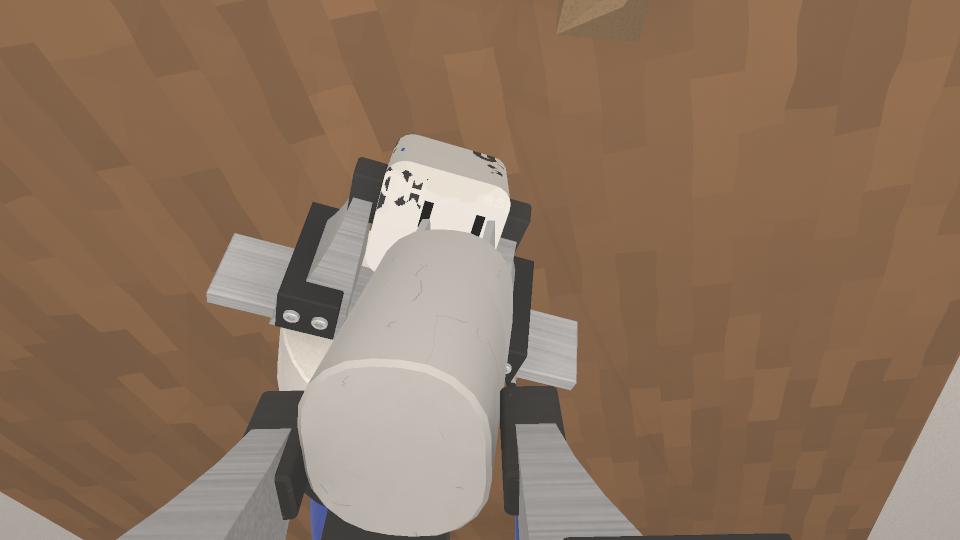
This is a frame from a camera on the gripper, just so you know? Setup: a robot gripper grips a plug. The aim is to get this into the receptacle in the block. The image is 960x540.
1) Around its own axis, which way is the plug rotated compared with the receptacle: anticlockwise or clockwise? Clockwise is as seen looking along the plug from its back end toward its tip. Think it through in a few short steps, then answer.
Across its tip, its midline runs from (424, 257) to (495, 259)
Matched to the receptacle, that would run from (426, 247) to (493, 269)
So it's rolled about 18° anticlockwise
Answer: Anticlockwise
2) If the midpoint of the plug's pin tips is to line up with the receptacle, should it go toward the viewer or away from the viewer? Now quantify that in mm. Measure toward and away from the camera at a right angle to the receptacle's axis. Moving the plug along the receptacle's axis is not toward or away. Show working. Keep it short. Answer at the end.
Tip at (459, 258), receptacle at (445, 240)
Gap along the axis ≈ 27.8 mm
Pushed straight in, it lands at (462, 205)
Its miss has a component of 36.6 px toward the viewer
Scale that way ≈ 3.83 px/mm
Offset = 36.6 / 3.83 = 9.6 mm
Answer: 9.6 mm away
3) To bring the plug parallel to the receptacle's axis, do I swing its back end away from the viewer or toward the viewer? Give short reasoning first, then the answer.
If it were straight, the plug would be seen about 27° from end-on
It's seen about 25° from end-on
Its back end leans 27 - 25 = 2° toward the viewer, so its tip points away from the viewer
Answer: Away
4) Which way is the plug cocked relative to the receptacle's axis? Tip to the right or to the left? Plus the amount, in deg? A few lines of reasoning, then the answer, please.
Tip at (459, 258)
50 mm back along its center line: (409, 410)
If it were straight, that would be at (452, 427)
The difference has a component of 44.3 px to the left
At about 7.55 px/mm, that's 44.3 / 7.55 = 5.9 mm
Its back end leans asin(5.9 / 50) = 7° that way, so its tip points to the right
Answer: 7° right
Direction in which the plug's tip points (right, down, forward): [0.11, -0.42, 0.90]
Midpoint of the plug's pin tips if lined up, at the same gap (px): (440, 298)
